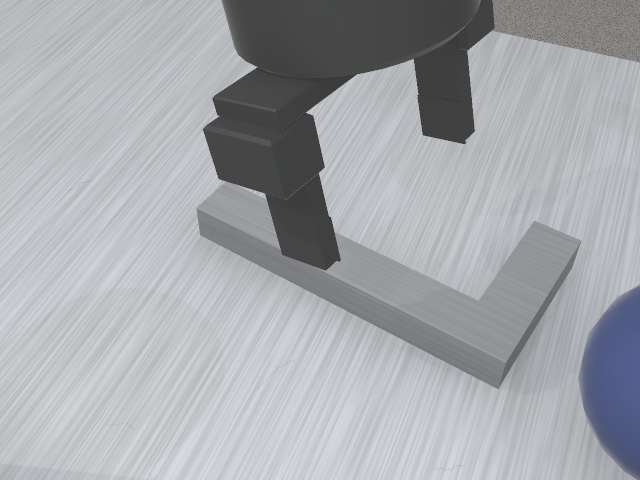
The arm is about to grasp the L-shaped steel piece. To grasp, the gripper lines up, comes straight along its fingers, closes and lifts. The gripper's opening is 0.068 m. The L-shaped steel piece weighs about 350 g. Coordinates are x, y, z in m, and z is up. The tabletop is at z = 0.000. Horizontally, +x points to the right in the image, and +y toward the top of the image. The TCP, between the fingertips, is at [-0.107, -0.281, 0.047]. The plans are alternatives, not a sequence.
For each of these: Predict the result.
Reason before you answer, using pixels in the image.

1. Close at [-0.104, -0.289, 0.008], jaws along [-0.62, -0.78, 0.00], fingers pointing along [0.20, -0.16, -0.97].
Open fingertips: [326, 354] and [440, 237]
Their height above the table: 0.008 m
Way in: clear.
The fingers overlap it by 0.009 m from their tips.
Width at the pads: 0.019 m
Once gripped, the pads press on it head-on.
Weight: about 350 g
Center of mass: [398, 278]
The pads can hold that.
Answer: It's held firmly, and lifts cleanly.

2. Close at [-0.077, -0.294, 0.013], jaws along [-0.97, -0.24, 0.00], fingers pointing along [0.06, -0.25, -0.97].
Open fingertips: [372, 314] and [561, 279]
Their height above the table: 0.013 m
Way in: a finger hits the L-shaped steel piece at [552, 258].
Answer: A finger hits the L-shaped steel piece on the way in.

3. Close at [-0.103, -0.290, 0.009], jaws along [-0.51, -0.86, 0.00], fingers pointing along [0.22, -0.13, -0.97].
Open fingertips: [341, 363] and [433, 233]
Their height above the table: 0.009 m
Way in: clear.
The fingers overlap it by 0.008 m from their tips.
Width at the pads: 0.018 m
Once gripped, the pads press on it head-on.
Weight: about 350 g
Center of mass: [398, 278]
The pads can hold that.
Answer: It's held firmly, and lifts cleanly.

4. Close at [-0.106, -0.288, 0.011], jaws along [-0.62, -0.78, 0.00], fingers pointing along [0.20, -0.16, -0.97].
Open fingertips: [319, 347] and [434, 230]
Their height above the table: 0.011 m
Way in: clear.
The fingers overlap it by 0.006 m from their tips.
Width at the pads: 0.018 m
Once gripped, the pads press on it head-on.
Weight: about 350 g
Center of mass: [398, 278]
The pads can hold that.
Answer: It's held firmly, and lifts cleanly.

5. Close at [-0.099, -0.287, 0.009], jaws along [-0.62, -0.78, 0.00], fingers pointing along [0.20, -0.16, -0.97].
Open fingertips: [342, 349] and [454, 233]
Their height above the table: 0.009 m
Way in: clear.
The fingers overlap it by 0.008 m from their tips.
Width at the pads: 0.018 m
Once gripped, the pads press on it head-on.
Weight: about 350 g
Center of mass: [398, 278]
The pads can hold that.
Answer: It's held firmly, and lifts cleanly.

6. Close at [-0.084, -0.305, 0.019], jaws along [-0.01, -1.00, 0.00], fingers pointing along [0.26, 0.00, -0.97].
Open fingertips: [468, 399] and [444, 234]
Their height above the table: 0.019 m
Way in: clear.
Between the pads: nothing. They close 0.002 m short of it.
Answer: The fingers miss it, and close on air.
